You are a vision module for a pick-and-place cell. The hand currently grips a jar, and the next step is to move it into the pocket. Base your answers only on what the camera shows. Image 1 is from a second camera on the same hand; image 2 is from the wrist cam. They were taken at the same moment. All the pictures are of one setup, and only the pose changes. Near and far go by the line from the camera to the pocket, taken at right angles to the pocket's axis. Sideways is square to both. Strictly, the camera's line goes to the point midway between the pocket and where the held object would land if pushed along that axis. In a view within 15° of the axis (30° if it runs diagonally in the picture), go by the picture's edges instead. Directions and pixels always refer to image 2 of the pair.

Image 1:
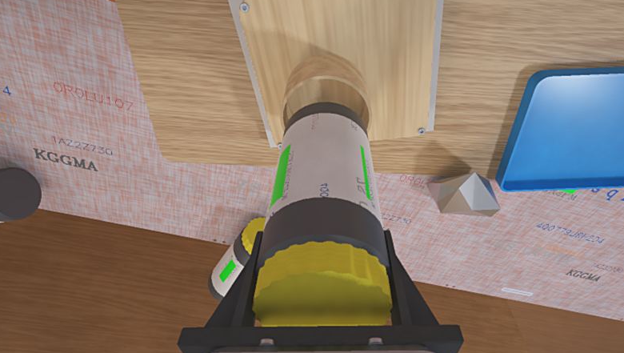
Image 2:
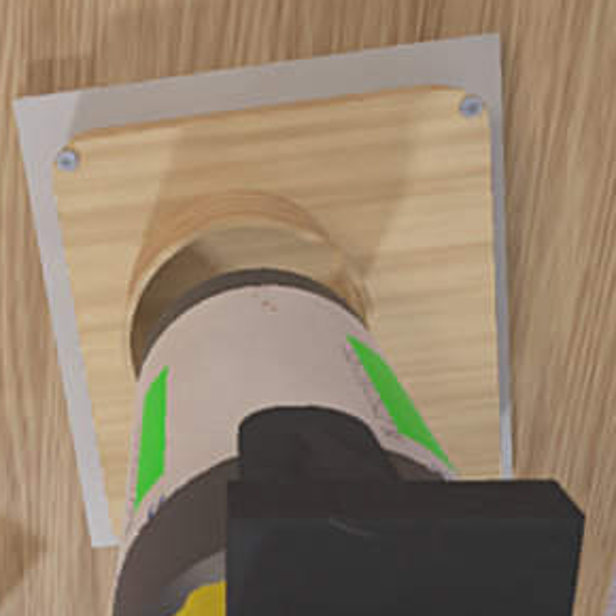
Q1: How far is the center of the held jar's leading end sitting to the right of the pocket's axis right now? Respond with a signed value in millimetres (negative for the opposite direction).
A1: 0.0

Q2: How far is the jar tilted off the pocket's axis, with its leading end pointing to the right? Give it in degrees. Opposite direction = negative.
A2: 0.0

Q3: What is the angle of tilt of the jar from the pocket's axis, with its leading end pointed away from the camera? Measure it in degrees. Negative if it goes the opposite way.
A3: 0.0

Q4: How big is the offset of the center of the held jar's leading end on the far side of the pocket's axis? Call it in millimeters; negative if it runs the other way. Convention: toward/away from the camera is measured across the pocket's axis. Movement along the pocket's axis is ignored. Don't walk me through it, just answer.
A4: 0.0

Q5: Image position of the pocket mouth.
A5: (248, 343)

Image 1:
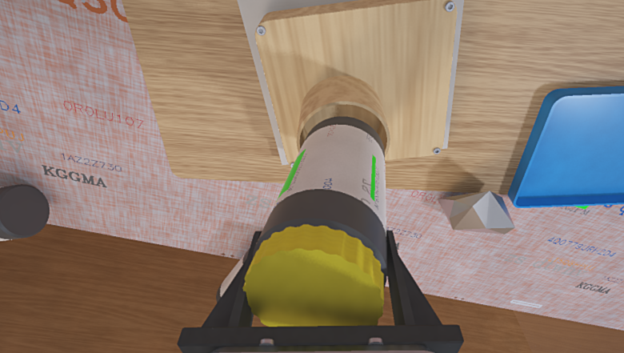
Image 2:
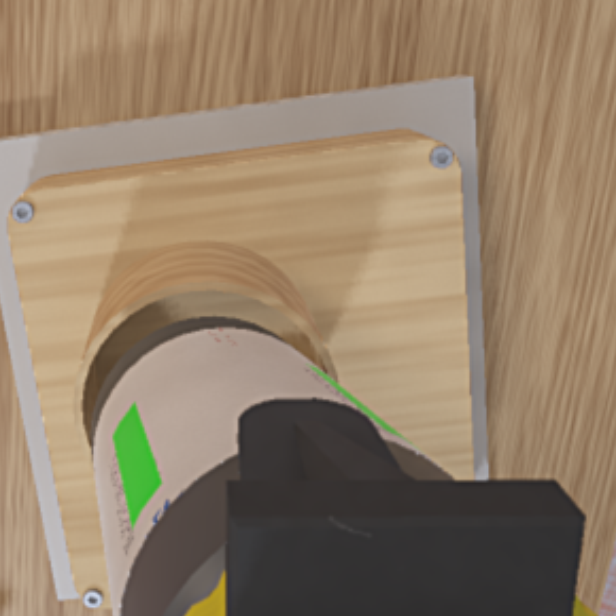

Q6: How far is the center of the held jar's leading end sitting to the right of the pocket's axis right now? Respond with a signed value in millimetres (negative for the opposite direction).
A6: 0.0

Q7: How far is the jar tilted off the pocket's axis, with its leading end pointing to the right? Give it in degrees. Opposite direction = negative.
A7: -8.6

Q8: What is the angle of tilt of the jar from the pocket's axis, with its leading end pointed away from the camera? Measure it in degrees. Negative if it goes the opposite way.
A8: 7.0

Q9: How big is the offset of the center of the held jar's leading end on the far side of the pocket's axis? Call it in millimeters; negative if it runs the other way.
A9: -0.2

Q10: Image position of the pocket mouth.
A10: (206, 409)

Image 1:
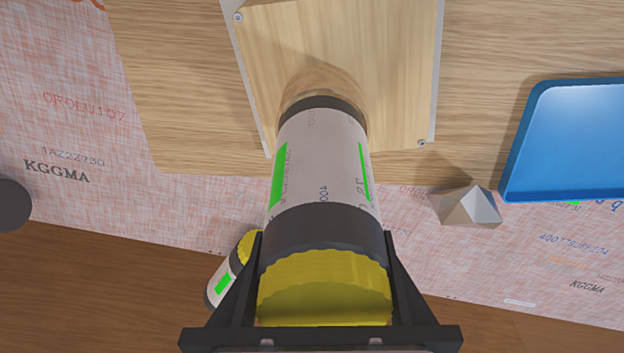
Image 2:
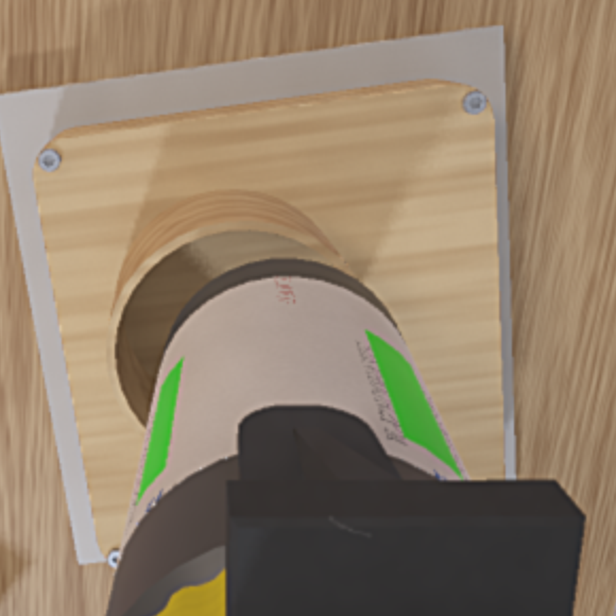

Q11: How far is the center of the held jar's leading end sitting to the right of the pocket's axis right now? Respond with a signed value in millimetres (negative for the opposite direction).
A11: 8.0

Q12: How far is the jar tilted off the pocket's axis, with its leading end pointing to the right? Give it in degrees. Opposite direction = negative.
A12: 4.9

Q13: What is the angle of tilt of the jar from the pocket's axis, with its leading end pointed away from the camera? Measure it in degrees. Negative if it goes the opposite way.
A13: -0.3

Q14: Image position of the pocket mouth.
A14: (241, 354)

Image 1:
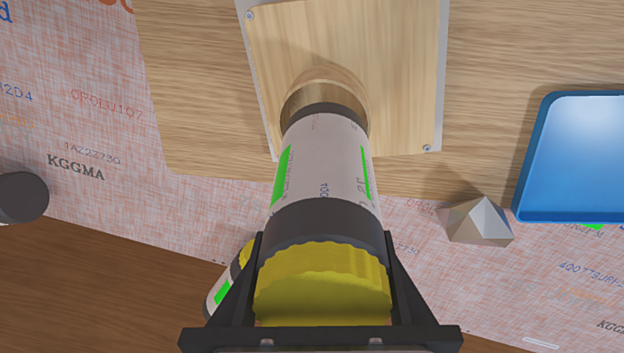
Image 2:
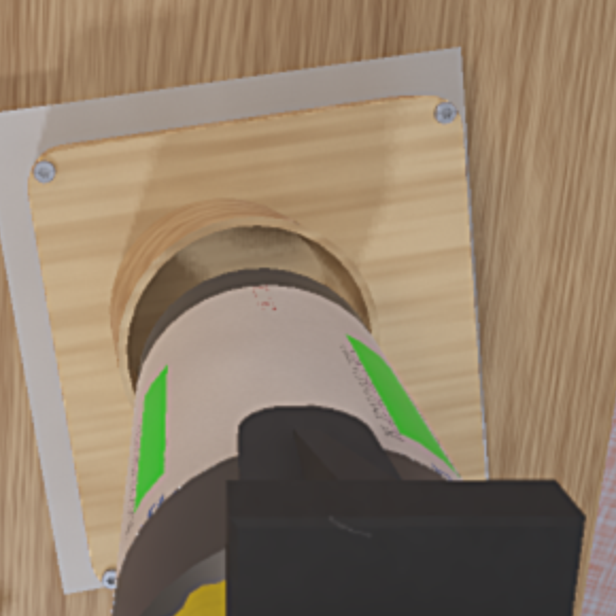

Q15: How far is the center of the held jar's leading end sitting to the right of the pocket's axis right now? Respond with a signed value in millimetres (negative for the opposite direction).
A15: -1.6

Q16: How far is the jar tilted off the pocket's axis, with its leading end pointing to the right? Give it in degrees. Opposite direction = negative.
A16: 7.0

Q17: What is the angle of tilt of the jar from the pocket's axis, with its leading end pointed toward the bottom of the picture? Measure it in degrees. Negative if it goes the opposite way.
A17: -4.6

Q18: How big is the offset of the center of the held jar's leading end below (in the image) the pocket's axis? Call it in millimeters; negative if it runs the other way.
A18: 3.0

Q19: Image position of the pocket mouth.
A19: (250, 348)

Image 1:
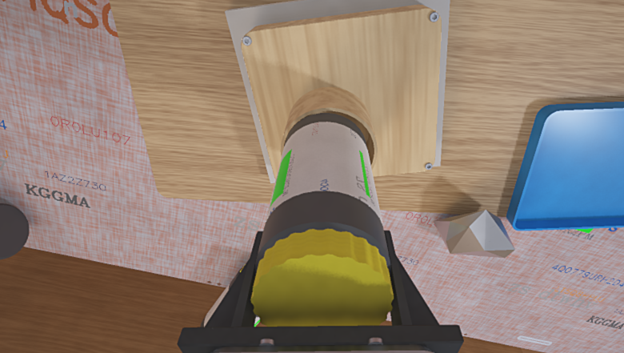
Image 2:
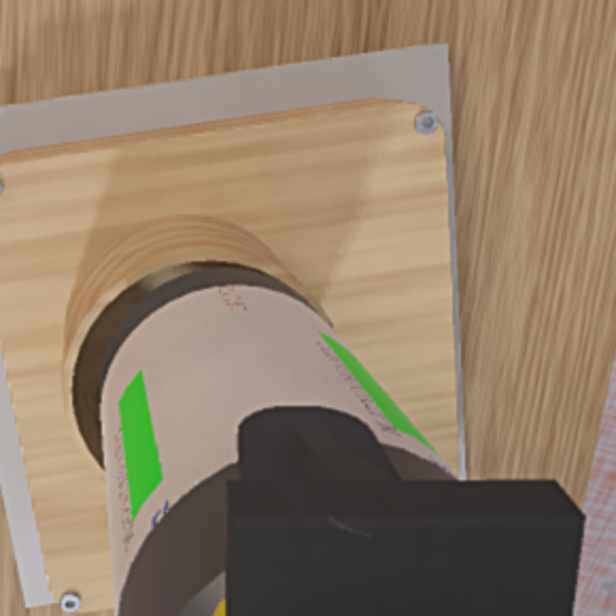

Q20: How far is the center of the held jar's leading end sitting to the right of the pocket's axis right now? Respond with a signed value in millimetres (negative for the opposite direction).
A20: 3.5

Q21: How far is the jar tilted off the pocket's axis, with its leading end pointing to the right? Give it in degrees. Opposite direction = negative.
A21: 0.2

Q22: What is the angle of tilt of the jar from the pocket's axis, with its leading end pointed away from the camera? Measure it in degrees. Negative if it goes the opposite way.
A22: -0.4

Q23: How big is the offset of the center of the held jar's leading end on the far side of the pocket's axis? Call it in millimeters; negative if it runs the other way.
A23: -1.0

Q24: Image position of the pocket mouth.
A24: (205, 389)

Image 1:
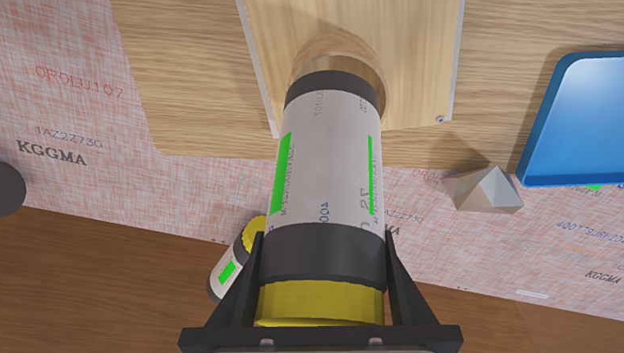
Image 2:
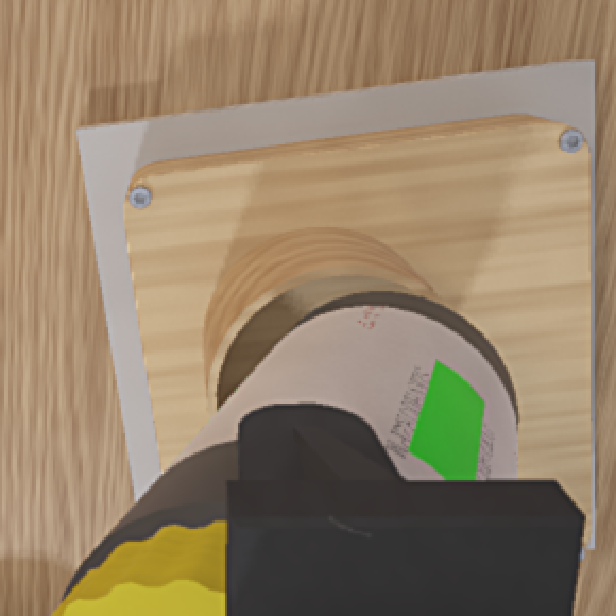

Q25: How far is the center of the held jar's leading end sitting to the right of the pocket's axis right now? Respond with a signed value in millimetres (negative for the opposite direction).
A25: 7.6

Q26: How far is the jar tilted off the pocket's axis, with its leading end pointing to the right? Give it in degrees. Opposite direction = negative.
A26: 17.2

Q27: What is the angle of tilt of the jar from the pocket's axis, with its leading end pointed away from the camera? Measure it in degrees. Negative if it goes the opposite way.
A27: 12.3

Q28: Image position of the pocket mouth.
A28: (344, 398)
